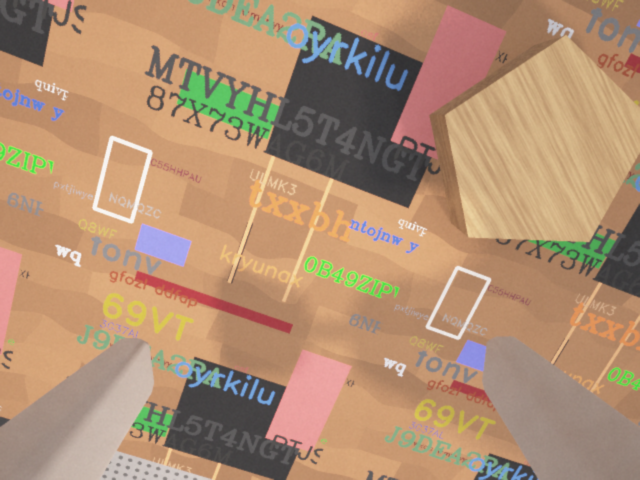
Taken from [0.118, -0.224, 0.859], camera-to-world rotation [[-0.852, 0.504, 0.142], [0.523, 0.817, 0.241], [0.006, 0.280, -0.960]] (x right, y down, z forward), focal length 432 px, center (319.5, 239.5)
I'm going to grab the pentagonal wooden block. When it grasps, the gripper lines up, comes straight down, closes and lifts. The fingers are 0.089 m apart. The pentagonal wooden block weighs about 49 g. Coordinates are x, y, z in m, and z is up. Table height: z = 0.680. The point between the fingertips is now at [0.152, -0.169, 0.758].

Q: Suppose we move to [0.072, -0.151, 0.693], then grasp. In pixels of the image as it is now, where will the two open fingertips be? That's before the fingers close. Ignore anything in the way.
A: [401, 214] and [626, 213]

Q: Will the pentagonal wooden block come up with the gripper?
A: Yes.
